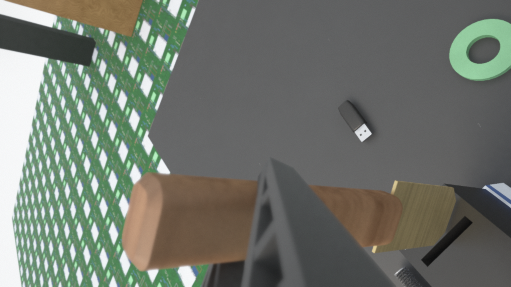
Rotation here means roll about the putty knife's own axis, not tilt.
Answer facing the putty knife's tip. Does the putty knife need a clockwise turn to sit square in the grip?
no

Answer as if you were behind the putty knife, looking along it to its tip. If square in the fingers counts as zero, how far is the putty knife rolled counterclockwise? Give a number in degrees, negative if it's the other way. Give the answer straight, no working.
22
